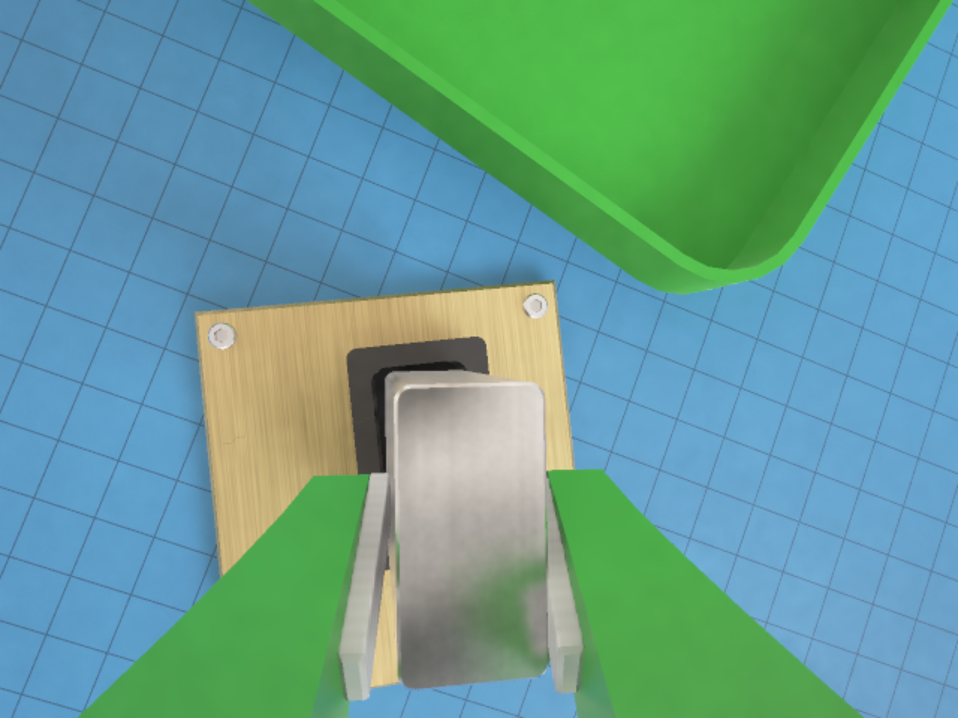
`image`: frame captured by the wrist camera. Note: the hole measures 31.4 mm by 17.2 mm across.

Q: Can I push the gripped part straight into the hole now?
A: No. Twist the gripped part 5° counterclockwise, as seen from its back end. Then guide it straight in.
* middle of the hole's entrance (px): (427, 452)
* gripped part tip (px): (429, 454)
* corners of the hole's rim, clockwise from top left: (369, 369), (466, 358), (484, 533), (388, 547)
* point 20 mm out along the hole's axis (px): (435, 471)
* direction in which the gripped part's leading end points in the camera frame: [-0.16, 0.02, 0.99]
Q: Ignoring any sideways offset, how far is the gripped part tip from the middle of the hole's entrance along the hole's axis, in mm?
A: Unclear from nearly end-on: roughly 0 to 10 mm. A look from the side would help.
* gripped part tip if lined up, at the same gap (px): (428, 454)
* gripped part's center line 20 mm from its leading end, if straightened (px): (437, 475)
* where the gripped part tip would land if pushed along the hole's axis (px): (428, 453)
